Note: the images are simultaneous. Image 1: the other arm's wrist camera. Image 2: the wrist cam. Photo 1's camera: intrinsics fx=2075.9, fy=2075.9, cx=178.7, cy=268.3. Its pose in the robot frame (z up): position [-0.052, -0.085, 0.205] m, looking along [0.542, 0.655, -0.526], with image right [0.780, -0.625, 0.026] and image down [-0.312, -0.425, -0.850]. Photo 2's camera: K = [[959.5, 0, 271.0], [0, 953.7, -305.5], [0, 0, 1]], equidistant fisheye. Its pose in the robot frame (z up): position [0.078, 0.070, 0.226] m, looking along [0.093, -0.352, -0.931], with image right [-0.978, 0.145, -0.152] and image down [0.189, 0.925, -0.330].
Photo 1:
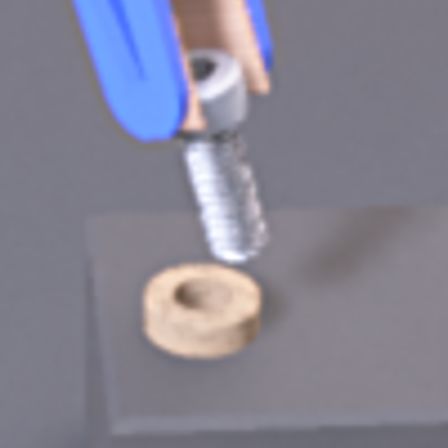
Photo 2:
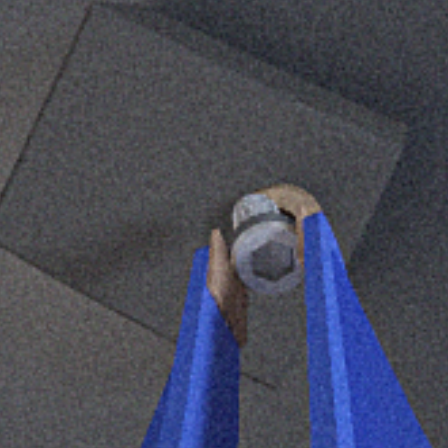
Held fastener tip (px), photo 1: (239, 244)
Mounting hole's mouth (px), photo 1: (203, 294)
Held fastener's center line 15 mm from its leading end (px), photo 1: (215, 156)
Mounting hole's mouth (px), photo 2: (276, 229)
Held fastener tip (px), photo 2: (254, 213)
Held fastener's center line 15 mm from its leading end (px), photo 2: (263, 236)
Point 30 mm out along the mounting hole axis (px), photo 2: (248, 268)
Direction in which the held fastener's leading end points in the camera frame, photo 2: [-0.11, 0.28, 0.95]
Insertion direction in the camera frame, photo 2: [0.15, 0.33, 0.93]
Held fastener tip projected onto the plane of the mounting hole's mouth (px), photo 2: (264, 203)
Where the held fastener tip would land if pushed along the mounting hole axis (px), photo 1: (236, 307)

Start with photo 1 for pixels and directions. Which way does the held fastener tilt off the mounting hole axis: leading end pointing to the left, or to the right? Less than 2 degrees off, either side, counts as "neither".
Right

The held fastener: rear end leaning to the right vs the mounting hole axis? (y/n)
No

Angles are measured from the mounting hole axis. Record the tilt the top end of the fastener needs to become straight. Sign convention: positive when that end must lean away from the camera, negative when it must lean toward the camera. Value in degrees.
5.3°

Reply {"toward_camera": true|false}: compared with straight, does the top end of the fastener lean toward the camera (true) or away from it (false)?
{"toward_camera": true}

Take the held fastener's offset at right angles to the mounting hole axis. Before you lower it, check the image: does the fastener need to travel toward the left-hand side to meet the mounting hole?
Yes

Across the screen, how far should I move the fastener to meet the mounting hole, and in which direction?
4.8 mm to the left

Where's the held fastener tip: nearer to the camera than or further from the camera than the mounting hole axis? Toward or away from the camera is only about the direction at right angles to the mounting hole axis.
Nearer

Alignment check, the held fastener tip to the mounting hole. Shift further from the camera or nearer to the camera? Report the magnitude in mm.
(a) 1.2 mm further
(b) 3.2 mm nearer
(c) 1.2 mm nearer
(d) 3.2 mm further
d

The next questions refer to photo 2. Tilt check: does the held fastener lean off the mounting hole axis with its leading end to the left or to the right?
Left

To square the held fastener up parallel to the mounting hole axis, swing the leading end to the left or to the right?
Right
